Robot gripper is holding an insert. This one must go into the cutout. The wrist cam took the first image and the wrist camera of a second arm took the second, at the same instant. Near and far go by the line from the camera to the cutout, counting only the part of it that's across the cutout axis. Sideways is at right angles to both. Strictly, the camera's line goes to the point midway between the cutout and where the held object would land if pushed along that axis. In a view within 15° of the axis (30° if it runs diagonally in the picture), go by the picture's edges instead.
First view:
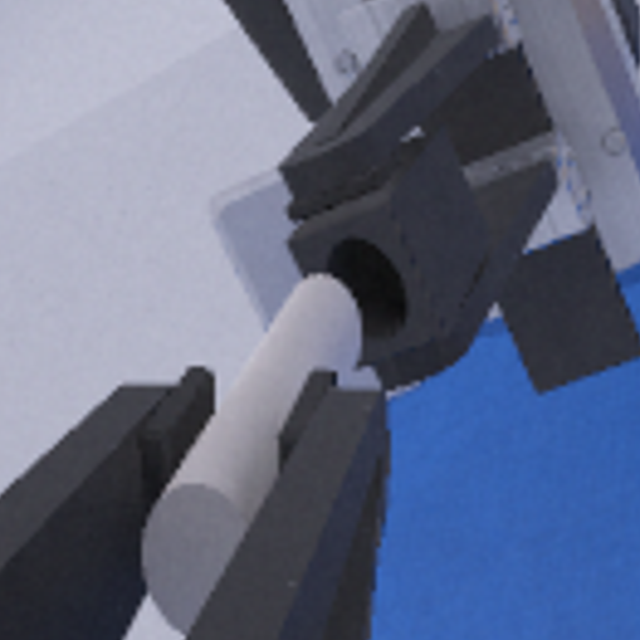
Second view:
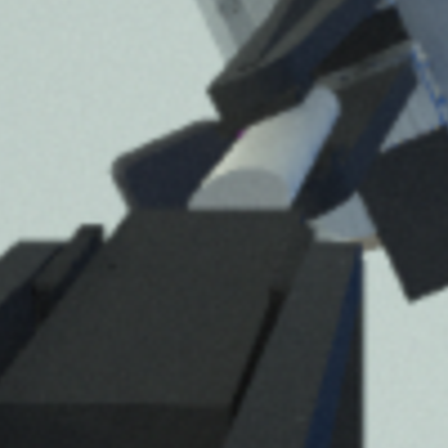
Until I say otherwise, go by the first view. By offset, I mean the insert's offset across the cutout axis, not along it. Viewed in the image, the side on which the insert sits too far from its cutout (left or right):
Left

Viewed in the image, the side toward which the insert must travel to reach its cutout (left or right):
Right

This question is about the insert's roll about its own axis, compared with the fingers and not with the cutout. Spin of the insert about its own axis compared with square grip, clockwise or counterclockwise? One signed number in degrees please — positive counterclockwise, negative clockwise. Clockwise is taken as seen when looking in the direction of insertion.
0

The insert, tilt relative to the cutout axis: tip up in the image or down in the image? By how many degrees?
Down, 1 degree

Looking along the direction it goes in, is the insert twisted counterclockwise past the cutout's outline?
No.

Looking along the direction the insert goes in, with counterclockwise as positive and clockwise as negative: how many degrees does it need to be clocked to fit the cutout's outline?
23°

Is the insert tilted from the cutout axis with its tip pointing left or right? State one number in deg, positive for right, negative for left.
-3

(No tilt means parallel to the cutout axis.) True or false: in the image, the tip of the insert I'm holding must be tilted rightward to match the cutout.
True
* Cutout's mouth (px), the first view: (366, 289)
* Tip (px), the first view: (322, 331)
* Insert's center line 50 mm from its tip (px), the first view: (227, 511)
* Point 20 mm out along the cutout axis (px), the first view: (333, 342)
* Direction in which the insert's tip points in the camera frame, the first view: [0.03, -0.36, 0.93]
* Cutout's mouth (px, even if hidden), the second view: (221, 269)
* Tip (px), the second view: (237, 207)
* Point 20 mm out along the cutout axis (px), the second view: (250, 212)
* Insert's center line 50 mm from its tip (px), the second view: (291, 127)
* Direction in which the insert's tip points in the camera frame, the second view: [-0.03, 0.31, -0.95]
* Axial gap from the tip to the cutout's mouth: 19 mm
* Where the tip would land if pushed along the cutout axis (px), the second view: (209, 260)
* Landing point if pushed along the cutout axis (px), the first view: (355, 283)

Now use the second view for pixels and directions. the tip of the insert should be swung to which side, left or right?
right
